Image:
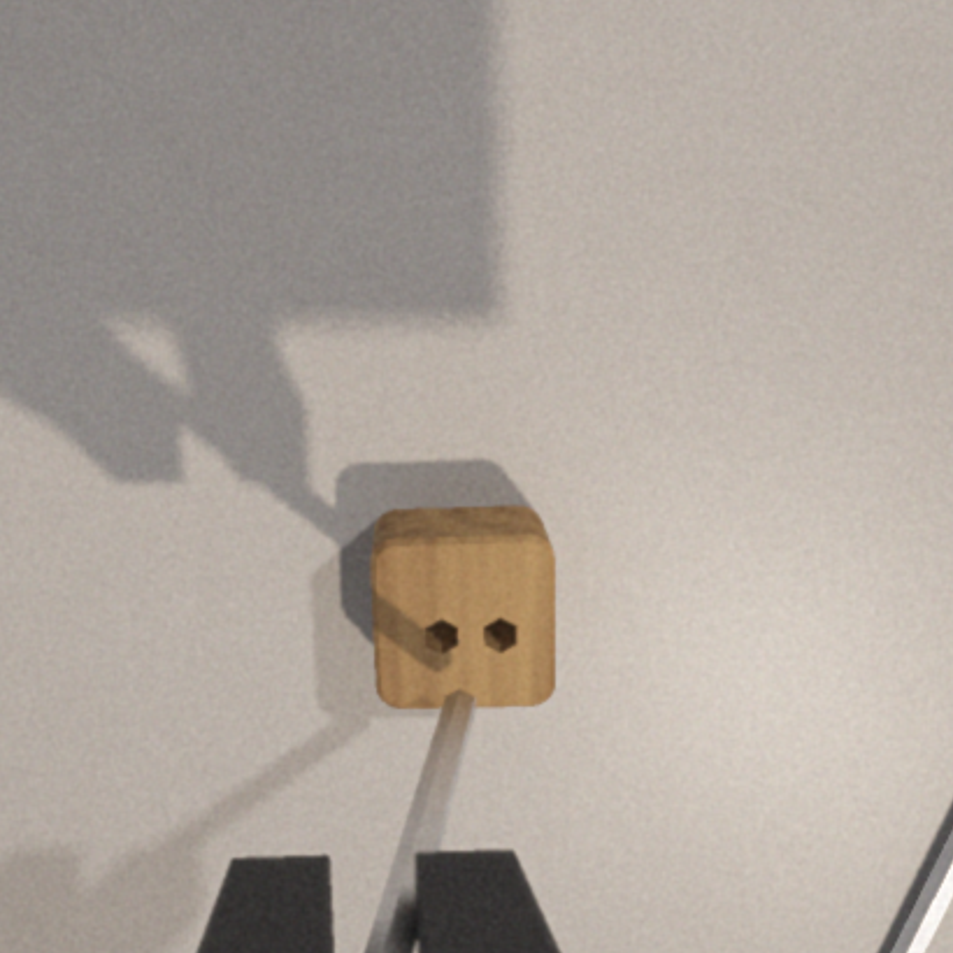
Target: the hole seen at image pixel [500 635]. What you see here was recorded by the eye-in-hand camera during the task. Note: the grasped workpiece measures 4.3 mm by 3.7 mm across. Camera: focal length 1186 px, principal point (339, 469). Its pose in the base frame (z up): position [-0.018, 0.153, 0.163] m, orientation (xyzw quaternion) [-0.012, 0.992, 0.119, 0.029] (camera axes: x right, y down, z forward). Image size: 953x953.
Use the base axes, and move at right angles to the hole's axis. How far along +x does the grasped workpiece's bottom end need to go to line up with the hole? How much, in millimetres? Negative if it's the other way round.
-5
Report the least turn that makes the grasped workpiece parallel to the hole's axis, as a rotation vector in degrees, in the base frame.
[2, -9, 0]
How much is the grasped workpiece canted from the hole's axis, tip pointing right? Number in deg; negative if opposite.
+9.5
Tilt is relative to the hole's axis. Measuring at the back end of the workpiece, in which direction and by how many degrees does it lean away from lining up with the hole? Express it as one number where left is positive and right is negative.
+9.5°
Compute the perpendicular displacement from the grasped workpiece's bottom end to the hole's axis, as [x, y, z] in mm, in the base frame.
[-5.3, -6.7, 0.0]
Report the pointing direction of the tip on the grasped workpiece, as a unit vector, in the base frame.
[-0.16, -0.03, -0.99]
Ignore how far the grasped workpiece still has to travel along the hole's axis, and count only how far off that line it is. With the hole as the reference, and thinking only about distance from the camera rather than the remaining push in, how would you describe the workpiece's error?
Further from the camera than the target
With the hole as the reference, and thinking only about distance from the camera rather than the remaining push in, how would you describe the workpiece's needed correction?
Closer to the camera
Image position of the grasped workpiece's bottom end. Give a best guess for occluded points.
(460, 703)
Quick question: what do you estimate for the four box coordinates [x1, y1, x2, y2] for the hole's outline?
[483, 618, 517, 652]
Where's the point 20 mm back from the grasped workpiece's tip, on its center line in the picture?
(438, 781)
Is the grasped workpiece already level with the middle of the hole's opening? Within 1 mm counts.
no
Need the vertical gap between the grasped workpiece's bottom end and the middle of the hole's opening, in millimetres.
7
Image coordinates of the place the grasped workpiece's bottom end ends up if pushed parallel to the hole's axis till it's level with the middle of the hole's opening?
(458, 680)
